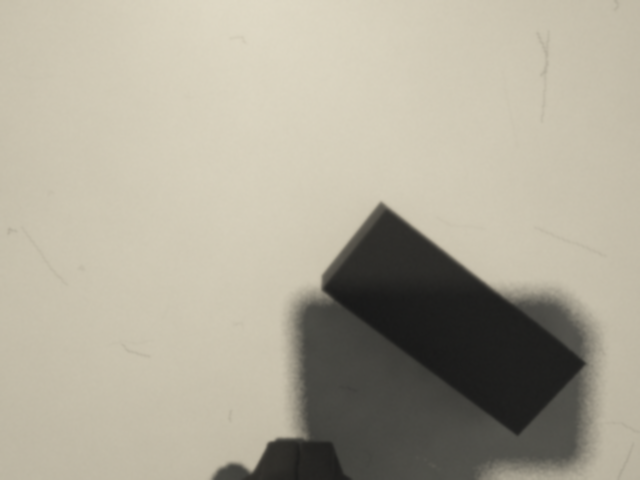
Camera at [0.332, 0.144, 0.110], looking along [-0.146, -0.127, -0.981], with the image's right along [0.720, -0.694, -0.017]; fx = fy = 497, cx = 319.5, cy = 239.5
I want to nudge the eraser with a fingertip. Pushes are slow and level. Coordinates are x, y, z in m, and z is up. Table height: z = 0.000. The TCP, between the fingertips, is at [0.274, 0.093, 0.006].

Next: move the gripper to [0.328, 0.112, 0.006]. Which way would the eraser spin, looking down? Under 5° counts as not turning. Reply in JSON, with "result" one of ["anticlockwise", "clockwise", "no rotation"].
{"result": "clockwise"}
